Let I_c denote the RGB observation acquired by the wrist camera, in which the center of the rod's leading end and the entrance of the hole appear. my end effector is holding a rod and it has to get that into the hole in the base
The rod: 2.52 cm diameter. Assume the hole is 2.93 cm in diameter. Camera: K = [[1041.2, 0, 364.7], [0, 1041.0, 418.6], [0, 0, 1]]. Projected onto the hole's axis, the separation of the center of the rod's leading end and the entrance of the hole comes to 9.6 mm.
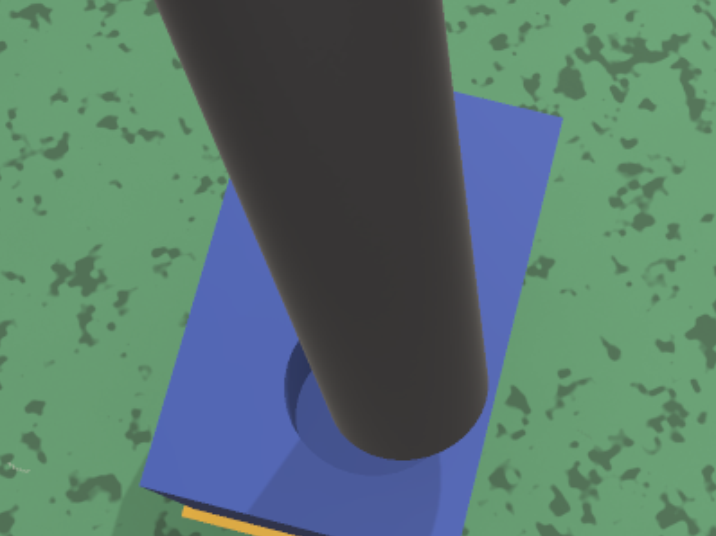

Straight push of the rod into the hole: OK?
No. Swing the rod's rear end 9° right and 18° down in the image, pivoting on its tip. Shift the rod 5.2 mm left and 1.7 mm up in the image. Then slide it straight in.

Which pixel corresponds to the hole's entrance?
(373,387)

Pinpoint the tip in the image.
(407,386)

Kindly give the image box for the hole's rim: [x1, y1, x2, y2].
[284, 301, 461, 474]

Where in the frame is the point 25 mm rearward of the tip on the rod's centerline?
(383,298)

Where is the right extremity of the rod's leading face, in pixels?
(488,380)

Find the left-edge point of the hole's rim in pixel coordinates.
(284,387)

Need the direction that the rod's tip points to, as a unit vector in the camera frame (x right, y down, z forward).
[0.16, 0.45, 0.88]

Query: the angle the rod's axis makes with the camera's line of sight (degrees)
29

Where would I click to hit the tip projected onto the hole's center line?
(373,375)

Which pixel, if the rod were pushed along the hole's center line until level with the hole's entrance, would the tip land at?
(404,397)
